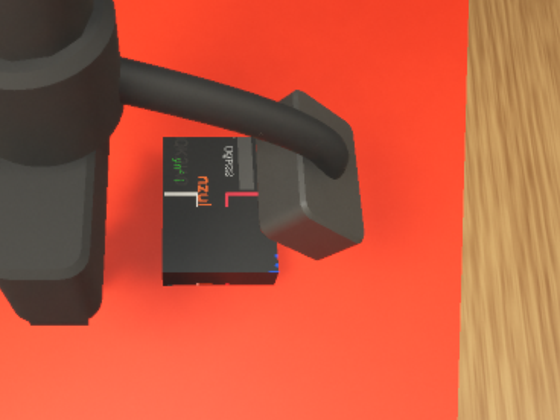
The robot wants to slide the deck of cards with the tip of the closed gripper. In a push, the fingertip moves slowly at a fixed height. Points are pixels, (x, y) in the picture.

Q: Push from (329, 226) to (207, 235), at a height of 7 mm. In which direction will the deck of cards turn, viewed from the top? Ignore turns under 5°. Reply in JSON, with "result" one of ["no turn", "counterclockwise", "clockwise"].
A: {"result": "clockwise"}
